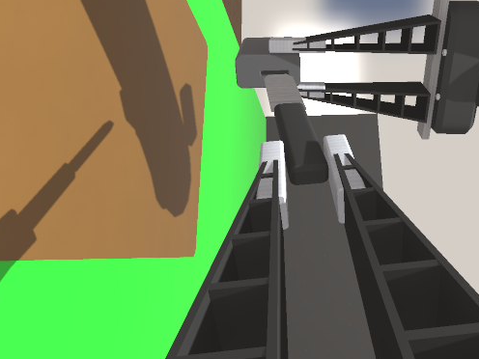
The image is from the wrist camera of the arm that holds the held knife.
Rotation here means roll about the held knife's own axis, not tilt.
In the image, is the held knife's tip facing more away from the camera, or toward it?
away
